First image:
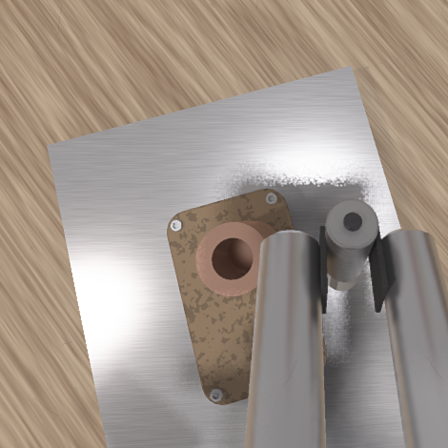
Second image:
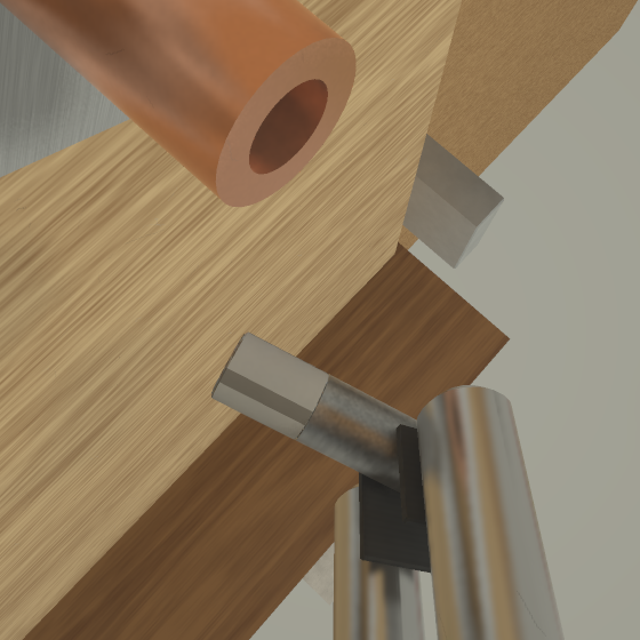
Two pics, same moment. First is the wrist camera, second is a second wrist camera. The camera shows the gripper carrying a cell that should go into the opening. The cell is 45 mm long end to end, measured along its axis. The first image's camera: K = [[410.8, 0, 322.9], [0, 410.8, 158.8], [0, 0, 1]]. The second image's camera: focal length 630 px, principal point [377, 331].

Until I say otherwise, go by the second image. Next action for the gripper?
Tilt the cell's tail end 13.7° down in the image and 14.4° toward the camera, pivoting on its tip. Move the cell 27.1 mm up in the image and 19.1 mm toward the camera. Then guide it straight in.
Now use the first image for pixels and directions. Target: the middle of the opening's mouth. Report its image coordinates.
[232, 258]
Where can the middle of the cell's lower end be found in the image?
[341, 272]
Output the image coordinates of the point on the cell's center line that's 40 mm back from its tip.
[351, 229]
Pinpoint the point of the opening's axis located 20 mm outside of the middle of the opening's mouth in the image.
[218, 266]
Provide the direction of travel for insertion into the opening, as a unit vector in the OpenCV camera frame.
[-0.04, 0.14, 0.99]
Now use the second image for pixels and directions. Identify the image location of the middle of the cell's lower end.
[227, 363]
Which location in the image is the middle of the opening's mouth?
[289, 128]
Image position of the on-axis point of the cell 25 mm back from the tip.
[382, 443]
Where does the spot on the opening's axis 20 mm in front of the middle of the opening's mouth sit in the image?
[421, 242]
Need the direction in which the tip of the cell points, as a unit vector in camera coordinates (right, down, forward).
[-0.87, -0.47, -0.14]
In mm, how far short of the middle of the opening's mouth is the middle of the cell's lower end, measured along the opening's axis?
8.1 mm
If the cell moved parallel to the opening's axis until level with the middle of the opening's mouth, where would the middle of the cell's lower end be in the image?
[186, 325]
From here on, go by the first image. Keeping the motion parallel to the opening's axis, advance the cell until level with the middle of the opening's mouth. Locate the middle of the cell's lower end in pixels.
[339, 269]
